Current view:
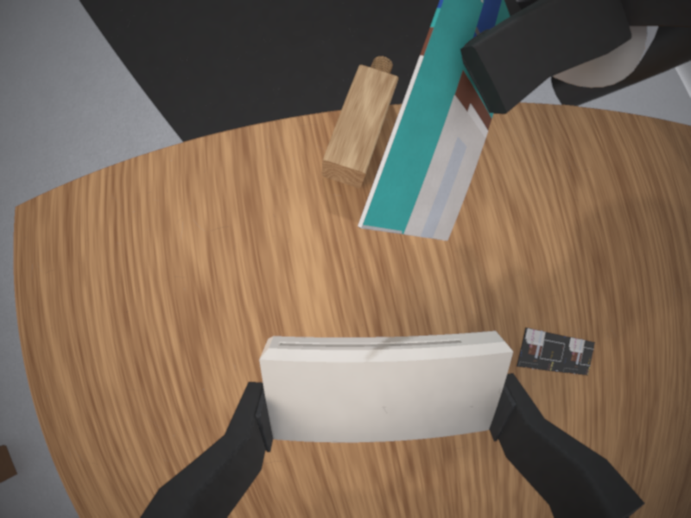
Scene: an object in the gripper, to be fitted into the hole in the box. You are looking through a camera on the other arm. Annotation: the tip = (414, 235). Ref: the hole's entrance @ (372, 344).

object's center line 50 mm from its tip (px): (472, 74)
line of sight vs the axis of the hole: 59 degrees
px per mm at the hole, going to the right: 3.4
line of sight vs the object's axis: 84 degrees
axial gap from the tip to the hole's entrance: 31.4 mm
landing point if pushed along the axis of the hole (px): (407, 335)
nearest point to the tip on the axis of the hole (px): (375, 239)
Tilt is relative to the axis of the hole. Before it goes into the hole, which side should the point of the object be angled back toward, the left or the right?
It should be angled back toward the right.
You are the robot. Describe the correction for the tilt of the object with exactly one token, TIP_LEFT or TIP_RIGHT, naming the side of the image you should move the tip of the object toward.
TIP_RIGHT
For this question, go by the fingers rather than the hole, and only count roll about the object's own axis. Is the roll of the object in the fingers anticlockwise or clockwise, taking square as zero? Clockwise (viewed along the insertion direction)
anticlockwise
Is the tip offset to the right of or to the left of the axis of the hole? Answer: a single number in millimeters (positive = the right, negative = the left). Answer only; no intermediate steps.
10.4
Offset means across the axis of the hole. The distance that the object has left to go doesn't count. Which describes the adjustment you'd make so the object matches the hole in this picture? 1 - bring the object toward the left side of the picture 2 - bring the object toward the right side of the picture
1
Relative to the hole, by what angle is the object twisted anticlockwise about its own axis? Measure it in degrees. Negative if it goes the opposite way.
50
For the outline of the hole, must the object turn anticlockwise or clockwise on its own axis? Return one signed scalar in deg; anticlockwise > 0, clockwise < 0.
-50
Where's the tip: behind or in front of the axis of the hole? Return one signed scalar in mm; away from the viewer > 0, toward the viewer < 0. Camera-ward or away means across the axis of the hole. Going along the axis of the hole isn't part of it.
6.6
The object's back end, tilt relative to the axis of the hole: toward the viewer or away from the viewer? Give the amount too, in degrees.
away, 4 degrees
